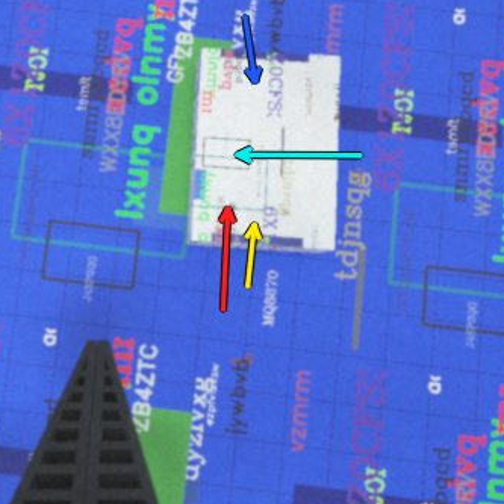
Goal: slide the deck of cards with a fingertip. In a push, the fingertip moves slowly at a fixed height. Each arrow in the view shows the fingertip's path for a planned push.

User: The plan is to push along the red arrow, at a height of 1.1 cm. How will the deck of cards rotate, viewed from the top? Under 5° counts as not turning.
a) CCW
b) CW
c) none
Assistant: b
